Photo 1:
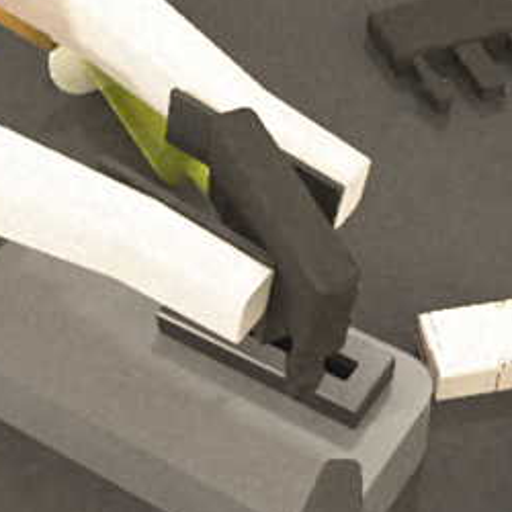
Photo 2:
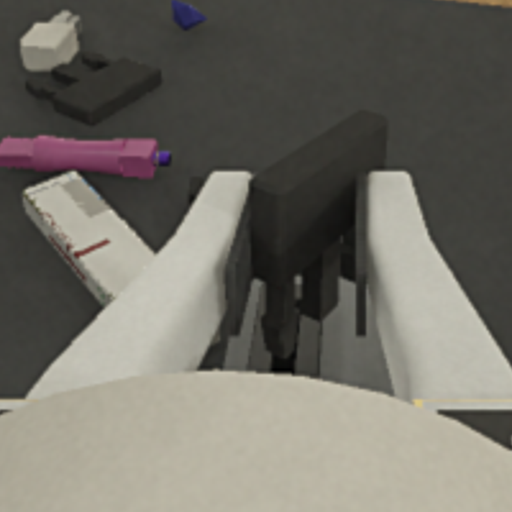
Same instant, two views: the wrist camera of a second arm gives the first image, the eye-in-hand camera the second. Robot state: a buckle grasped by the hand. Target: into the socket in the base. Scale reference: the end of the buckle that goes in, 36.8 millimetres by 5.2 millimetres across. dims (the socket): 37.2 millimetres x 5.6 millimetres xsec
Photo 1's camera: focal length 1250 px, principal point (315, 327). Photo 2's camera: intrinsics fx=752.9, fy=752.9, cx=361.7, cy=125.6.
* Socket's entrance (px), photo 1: (273, 333)
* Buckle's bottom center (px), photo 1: (264, 327)
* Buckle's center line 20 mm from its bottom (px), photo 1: (273, 265)
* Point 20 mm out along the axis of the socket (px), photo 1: (270, 267)
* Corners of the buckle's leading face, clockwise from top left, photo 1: (214, 267), (238, 258), (317, 392), (292, 401)
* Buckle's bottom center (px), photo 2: (319, 310)
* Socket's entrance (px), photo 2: (283, 359)
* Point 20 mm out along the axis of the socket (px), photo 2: (282, 294)
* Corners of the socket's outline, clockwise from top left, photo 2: (279, 297), (302, 298), (289, 433), (261, 432)
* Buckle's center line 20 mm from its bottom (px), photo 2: (322, 232)
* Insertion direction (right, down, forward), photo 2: [-0.04, 0.84, 0.54]
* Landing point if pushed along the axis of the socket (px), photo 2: (318, 348)
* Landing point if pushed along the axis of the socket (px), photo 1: (266, 366)

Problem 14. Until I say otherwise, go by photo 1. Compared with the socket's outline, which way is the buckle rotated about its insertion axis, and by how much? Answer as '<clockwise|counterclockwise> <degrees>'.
clockwise 29.9

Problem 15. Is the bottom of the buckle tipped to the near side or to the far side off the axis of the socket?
Far side

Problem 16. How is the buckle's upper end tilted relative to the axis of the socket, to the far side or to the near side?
Near side

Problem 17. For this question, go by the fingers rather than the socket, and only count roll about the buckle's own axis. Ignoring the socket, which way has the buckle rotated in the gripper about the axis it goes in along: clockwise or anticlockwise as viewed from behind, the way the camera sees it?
clockwise

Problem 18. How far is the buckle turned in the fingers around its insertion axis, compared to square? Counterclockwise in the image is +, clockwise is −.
-29.8°

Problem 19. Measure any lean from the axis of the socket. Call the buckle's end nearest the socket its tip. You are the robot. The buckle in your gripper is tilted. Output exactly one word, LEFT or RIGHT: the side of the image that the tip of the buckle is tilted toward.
LEFT

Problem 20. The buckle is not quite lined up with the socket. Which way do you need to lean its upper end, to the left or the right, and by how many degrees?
To the left, 6.6°

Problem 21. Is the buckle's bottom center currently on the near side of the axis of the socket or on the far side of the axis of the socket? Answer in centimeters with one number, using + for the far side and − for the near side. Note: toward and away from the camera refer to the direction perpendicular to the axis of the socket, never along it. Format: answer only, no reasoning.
-0.8

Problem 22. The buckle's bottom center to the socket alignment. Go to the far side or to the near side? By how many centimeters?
0.8 cm to the far side
